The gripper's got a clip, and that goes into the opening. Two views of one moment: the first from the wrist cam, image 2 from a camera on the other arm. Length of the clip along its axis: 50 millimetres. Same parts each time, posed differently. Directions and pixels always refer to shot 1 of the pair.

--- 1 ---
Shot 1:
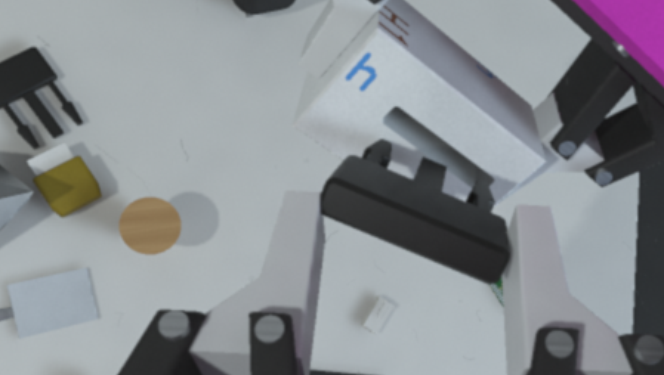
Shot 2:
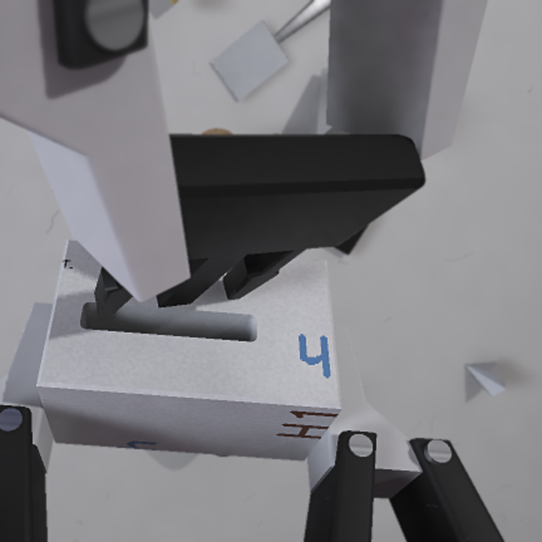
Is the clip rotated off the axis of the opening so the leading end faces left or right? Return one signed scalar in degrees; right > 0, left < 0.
+4.0
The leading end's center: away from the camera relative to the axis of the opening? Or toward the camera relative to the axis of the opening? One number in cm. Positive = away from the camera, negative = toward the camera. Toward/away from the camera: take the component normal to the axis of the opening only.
+0.27
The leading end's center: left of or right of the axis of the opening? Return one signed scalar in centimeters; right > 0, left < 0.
-0.24
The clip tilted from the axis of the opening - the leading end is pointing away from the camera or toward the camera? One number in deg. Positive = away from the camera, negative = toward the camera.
+20.7
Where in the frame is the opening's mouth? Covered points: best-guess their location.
(440, 151)

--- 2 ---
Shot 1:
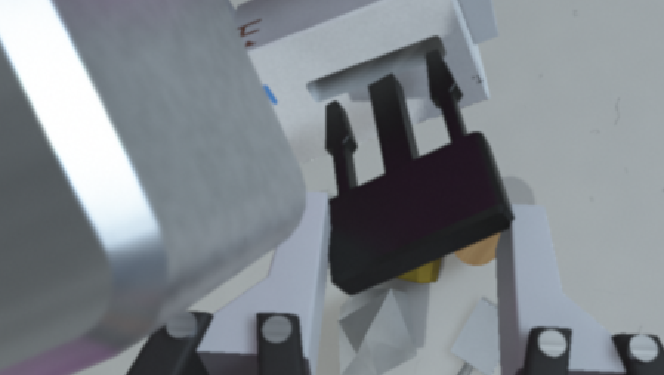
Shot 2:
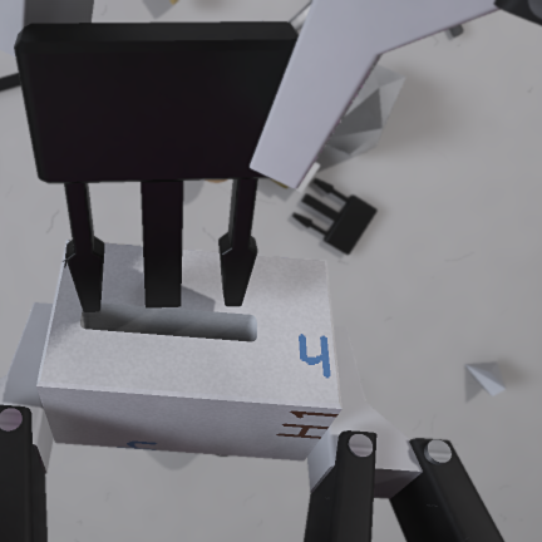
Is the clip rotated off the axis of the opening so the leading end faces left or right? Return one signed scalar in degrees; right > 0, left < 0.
-6.9
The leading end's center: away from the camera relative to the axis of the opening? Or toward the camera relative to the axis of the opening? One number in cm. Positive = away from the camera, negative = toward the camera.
+0.08
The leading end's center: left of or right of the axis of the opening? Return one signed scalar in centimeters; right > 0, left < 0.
+0.21
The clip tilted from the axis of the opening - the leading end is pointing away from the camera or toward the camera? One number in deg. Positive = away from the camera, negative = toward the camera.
-9.1
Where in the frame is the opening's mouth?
(375, 70)

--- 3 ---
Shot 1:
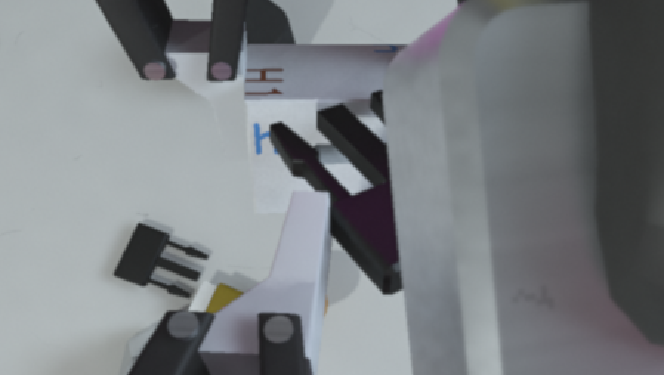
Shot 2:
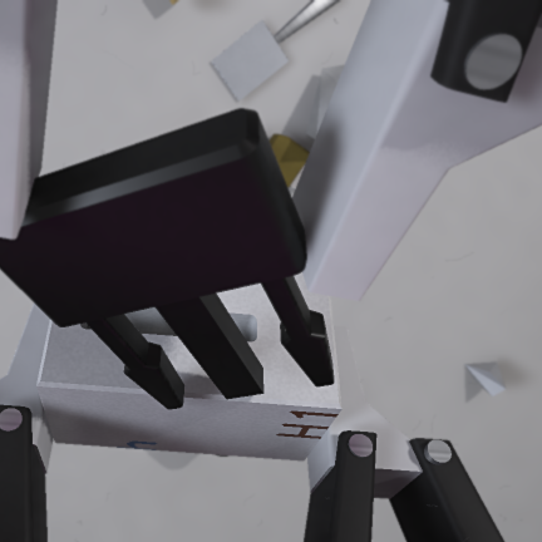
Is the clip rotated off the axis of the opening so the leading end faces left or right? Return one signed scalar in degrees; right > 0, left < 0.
-27.0
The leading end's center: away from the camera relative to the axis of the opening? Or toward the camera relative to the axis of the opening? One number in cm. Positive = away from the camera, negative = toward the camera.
-1.79
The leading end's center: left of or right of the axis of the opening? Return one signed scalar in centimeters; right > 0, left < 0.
-1.11
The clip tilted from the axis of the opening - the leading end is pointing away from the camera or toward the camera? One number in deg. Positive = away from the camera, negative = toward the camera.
-9.5
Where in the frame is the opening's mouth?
(381, 152)

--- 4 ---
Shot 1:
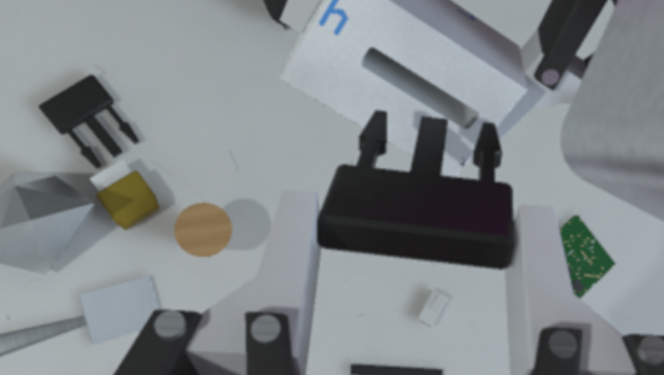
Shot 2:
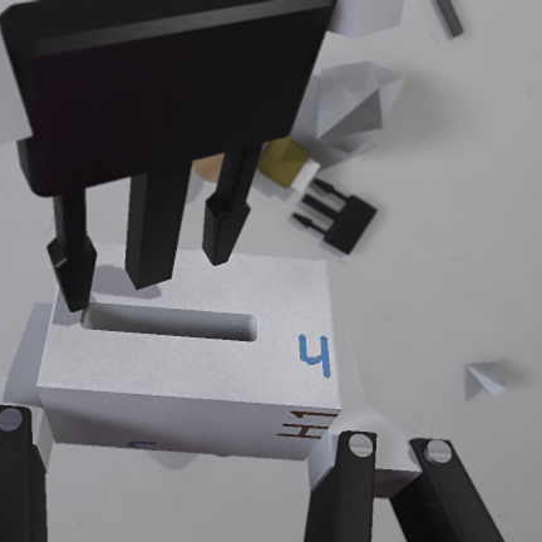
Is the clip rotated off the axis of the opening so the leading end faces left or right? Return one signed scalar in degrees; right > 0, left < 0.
+2.9
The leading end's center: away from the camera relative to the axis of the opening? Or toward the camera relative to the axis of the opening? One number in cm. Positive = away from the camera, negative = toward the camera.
+0.19
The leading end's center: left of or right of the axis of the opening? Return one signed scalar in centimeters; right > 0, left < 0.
+0.40
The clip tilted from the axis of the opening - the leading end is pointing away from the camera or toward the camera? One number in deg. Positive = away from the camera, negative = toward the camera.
+1.6
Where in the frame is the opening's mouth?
(421, 89)

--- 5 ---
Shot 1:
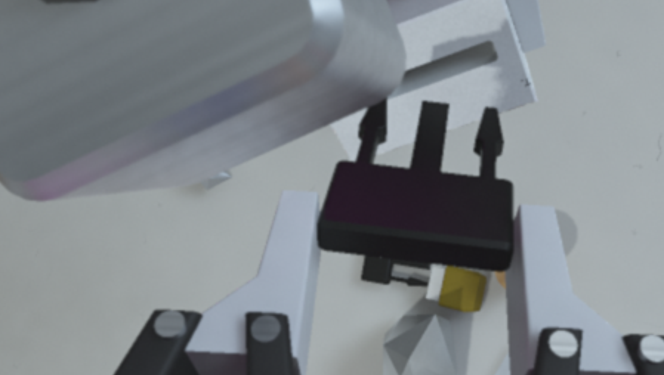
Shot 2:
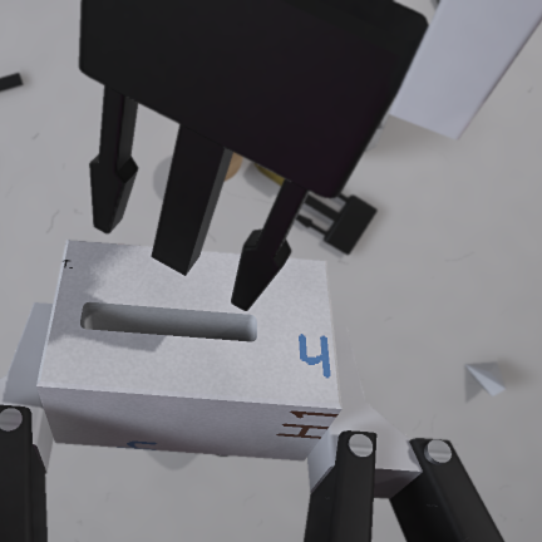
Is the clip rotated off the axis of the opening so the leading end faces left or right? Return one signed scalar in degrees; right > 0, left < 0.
+5.8
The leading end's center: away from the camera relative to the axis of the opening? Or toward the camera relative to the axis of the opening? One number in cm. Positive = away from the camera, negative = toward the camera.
+0.02
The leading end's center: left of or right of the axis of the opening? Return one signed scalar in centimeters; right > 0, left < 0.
+0.01
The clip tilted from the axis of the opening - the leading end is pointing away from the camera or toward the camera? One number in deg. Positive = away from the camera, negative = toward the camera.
-2.8
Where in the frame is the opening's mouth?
(433, 72)
